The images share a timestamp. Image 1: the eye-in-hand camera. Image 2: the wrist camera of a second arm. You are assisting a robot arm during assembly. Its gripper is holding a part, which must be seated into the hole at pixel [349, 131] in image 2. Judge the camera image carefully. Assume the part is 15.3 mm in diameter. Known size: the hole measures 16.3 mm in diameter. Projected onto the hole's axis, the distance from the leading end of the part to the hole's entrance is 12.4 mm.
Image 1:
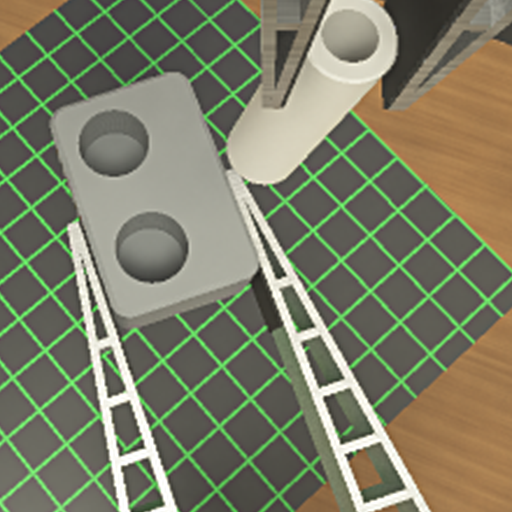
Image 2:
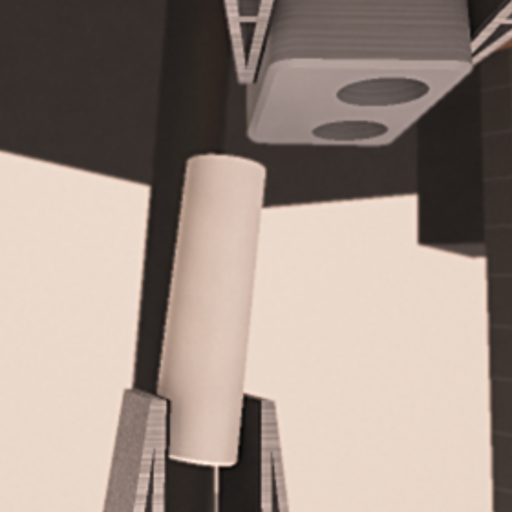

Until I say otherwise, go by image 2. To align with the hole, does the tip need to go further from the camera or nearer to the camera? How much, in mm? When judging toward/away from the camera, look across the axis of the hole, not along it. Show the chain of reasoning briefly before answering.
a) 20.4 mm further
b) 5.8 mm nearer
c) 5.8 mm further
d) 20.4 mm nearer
Image 2: tip at [226, 166], hole at [349, 131]
Image 1: tip at [262, 149], hole at [113, 142]
Let g be the gap along the axis, d the offset away from image 2's camera, and s the offset to the right in image 2
s ≈ -25.3 mm
In image 2 it looks 5.9 mm out along the axis: 0.96 g + 0.27 d + 0.02 s = 5.9
In image 1 it looks -3.8 mm out along the axis: 0.33 g + 0.86 d - 0.38 s = -3.8
Solving: g = 12.4 mm, d = -20.4 mm
Final answer: a

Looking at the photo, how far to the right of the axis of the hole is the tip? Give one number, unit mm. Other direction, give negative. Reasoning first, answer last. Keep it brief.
Tip at [226, 166], hole at [349, 131]
Gap along the axis ≈ 12.4 mm
Pushed straight in, it lands at [226, 106]
Its miss has a component of 122.0 px to the left
Scale that way ≈ 4.83 px/mm
Offset = 122.0 / 4.83 = 25.3 mm
Final answer: -25.3

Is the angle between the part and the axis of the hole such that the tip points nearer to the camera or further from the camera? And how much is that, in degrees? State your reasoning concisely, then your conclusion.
If it were straight, the part would be seen about 77° from end-on
It's seen about 75° from end-on
Its rear end leans 77 - 75 = 2° nearer to the camera, so its tip points further from the camera
Final answer: 2° further
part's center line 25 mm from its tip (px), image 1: [296, 105]
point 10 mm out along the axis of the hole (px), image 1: [112, 127]
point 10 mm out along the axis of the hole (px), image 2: [351, 175]
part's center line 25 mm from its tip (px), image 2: [211, 294]
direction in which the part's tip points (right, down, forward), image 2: [0.15, -0.95, 0.27]
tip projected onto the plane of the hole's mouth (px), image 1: [254, 167]

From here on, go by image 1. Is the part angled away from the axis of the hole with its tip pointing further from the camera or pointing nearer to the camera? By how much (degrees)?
1° nearer

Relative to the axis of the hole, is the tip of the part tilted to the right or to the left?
left

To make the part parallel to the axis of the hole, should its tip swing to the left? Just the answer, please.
no
